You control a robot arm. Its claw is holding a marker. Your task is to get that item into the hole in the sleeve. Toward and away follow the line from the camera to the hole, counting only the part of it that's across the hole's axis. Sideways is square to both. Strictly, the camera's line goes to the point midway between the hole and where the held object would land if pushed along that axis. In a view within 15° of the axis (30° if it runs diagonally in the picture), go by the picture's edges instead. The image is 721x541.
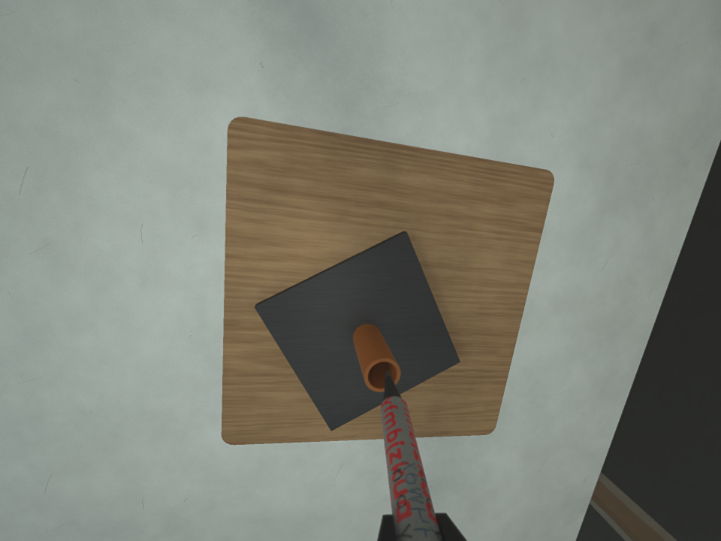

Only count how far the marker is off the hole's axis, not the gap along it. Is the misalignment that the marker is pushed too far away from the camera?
No
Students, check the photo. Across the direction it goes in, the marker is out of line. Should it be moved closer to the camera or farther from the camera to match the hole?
Farther
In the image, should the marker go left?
Yes
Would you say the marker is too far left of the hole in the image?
No
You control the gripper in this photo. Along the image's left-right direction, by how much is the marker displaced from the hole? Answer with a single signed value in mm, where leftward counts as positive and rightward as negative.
-4 mm
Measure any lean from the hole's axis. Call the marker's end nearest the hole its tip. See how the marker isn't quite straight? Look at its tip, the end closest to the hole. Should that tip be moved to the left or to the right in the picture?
Left
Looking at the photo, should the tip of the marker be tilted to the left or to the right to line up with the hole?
To the left.
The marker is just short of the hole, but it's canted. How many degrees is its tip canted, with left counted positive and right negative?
-8.6°
